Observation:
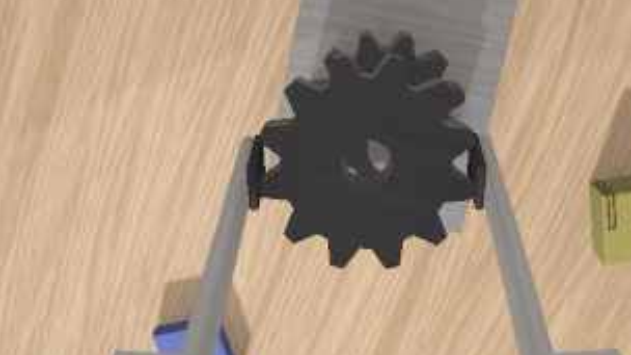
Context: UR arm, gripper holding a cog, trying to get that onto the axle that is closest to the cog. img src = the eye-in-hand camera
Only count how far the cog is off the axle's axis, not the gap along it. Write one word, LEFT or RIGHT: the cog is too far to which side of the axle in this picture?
LEFT
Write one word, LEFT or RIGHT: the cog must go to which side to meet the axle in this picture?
RIGHT
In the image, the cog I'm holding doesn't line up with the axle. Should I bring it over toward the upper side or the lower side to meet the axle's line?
lower
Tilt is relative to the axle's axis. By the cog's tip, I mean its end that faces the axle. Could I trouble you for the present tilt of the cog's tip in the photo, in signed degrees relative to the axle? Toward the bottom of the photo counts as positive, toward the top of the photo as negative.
+6°
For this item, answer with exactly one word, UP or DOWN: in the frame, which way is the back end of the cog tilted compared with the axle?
UP
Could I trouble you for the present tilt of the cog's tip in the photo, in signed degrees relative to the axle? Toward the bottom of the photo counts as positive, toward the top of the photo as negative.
+6°
